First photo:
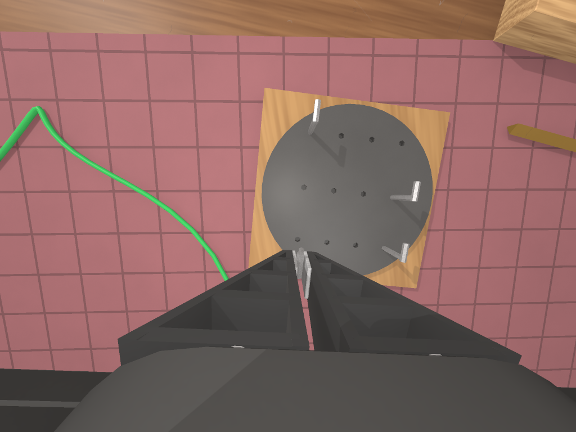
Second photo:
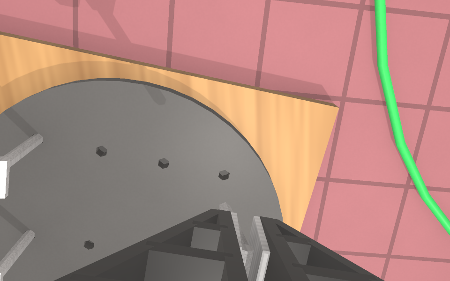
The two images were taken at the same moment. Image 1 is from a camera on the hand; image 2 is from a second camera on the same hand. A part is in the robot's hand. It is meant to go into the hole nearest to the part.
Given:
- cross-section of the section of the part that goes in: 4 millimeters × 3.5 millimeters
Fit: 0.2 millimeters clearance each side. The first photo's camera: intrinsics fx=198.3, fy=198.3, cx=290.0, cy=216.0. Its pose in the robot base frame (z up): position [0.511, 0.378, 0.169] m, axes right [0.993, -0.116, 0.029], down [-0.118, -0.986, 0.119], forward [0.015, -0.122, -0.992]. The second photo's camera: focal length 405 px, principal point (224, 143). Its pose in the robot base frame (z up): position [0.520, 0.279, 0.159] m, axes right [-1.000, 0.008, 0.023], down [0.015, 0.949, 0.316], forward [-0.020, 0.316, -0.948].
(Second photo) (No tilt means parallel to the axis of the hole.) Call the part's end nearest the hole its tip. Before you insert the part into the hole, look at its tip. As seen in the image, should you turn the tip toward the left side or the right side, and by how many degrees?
The right side, 8 degrees

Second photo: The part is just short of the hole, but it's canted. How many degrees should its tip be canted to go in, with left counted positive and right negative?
-8°

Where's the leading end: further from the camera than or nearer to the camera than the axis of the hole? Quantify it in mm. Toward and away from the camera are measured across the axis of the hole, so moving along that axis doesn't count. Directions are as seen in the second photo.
Nearer, 1 mm

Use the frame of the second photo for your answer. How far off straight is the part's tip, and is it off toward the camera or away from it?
5°, away from the camera

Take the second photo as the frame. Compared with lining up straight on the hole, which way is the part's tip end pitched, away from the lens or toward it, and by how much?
Away from the lens, 5°
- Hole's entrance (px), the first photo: (297, 239)
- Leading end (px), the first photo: (301, 249)
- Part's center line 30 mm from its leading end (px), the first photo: (298, 272)
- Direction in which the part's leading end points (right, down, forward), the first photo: [0.10, -0.22, 0.97]
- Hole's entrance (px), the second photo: (223, 175)
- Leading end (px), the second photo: (224, 207)
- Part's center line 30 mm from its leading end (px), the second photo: (243, 252)
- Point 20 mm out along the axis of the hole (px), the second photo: (225, 197)
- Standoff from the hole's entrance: 28 mm
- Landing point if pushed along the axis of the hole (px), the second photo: (222, 173)
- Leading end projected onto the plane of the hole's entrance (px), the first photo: (298, 239)
